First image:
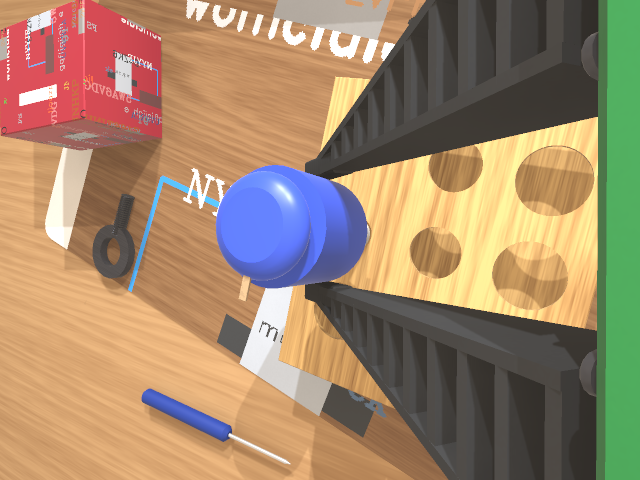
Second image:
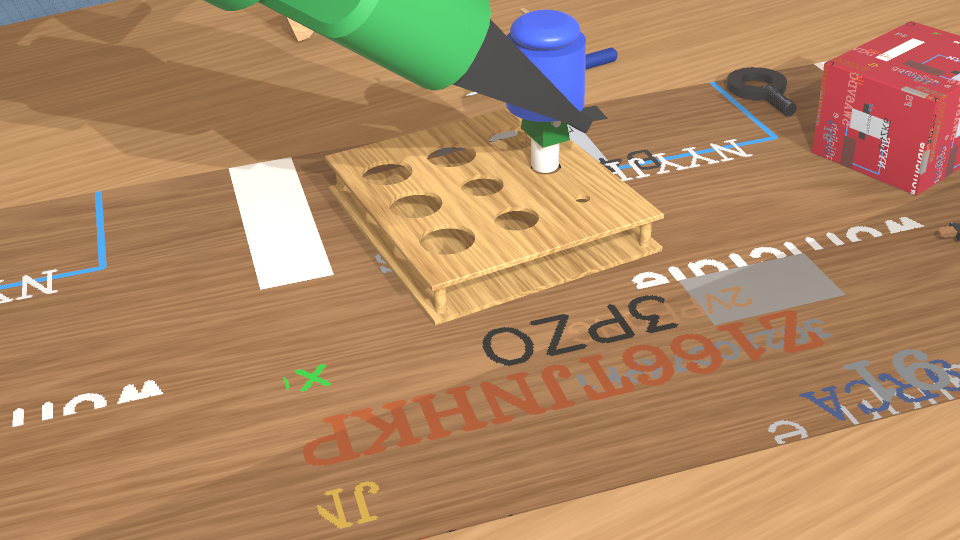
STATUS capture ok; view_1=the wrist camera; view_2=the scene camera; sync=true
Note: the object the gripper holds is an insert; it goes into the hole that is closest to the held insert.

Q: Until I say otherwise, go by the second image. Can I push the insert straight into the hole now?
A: Yes. It's lined up and straight, so slide it straight in.
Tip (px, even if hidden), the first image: (356, 233)
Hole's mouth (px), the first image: (355, 233)
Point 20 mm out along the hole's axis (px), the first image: (334, 233)
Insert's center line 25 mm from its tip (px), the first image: (329, 231)
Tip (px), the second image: (545, 166)
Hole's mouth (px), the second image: (545, 166)
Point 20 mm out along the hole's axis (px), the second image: (545, 128)
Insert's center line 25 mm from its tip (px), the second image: (545, 118)
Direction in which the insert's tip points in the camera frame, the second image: [0.03, 0.81, 0.59]
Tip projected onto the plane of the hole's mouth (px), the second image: (545, 167)
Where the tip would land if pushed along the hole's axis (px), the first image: (356, 233)
